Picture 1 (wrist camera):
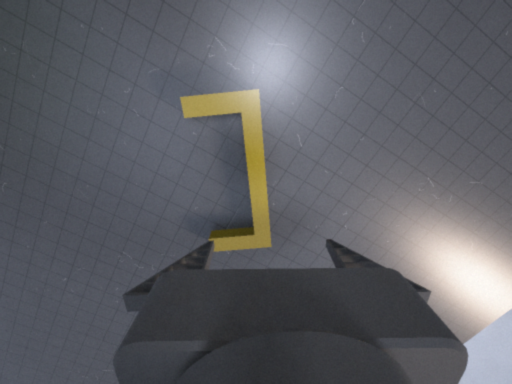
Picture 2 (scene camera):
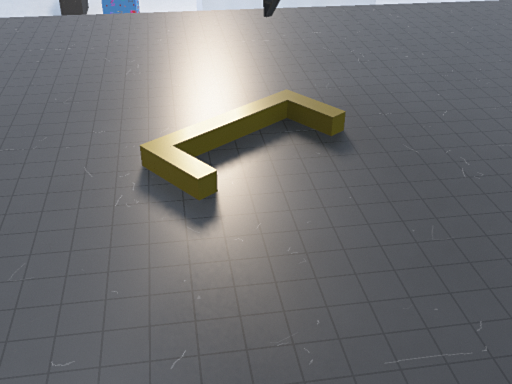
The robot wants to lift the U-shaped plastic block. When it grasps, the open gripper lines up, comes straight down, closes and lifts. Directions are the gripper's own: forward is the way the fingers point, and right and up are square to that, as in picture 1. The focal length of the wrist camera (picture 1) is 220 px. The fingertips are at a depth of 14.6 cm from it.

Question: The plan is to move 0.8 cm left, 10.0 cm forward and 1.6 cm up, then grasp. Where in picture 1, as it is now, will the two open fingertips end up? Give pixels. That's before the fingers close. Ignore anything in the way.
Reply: (221, 176) and (291, 175)

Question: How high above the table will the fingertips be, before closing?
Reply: 0.6 cm

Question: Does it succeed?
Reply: Yes
